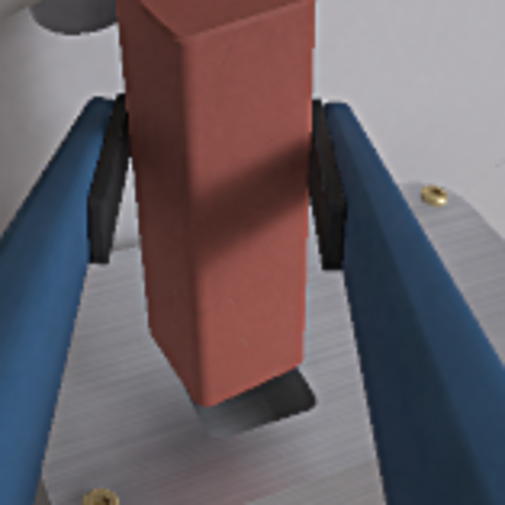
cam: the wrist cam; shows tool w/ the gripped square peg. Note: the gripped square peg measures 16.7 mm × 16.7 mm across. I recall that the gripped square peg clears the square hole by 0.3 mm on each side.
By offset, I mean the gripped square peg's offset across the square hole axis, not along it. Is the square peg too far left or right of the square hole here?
left

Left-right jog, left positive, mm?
-3.0 mm

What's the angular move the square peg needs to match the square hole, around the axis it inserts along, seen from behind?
4 degrees clockwise

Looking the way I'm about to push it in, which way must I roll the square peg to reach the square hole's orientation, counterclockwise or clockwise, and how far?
Clockwise, 4°.

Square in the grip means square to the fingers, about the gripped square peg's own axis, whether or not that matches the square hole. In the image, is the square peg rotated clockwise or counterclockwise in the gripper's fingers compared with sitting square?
counterclockwise

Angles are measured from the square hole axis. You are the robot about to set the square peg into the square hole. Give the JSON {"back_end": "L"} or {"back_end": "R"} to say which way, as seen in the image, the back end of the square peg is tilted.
{"back_end": "L"}

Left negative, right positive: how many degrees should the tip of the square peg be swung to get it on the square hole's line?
-7°

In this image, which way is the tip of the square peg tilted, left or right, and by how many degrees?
Right, 7 degrees

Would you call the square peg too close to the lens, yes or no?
Yes

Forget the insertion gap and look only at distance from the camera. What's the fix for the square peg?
Move it away from the camera.
